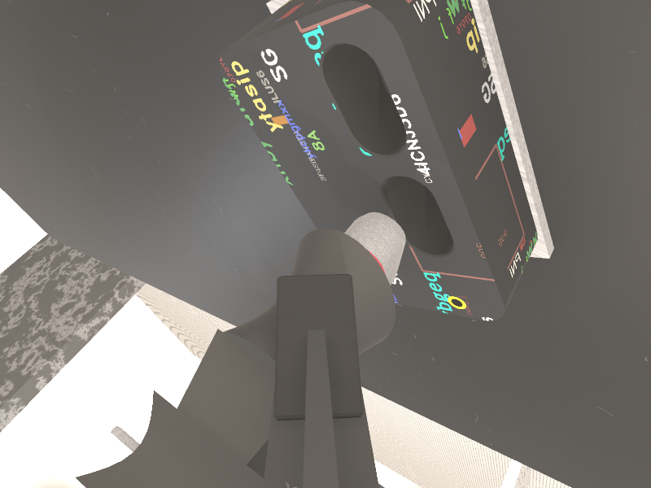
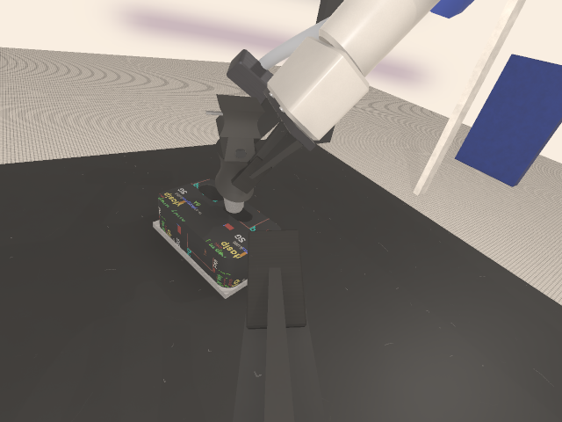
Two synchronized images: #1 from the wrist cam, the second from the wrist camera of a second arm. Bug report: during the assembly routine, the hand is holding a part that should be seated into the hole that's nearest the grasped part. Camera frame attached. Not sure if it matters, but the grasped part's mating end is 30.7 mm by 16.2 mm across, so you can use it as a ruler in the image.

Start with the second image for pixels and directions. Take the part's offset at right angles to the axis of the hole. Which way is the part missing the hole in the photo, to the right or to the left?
It's missing it to the left.
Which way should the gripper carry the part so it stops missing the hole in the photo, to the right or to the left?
It should carry it to the right.
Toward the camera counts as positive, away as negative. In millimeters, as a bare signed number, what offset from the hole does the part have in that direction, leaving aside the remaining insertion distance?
5
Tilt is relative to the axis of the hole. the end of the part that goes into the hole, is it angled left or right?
right
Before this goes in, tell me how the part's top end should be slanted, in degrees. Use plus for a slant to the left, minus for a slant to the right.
-2°
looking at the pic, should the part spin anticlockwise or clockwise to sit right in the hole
anticlockwise
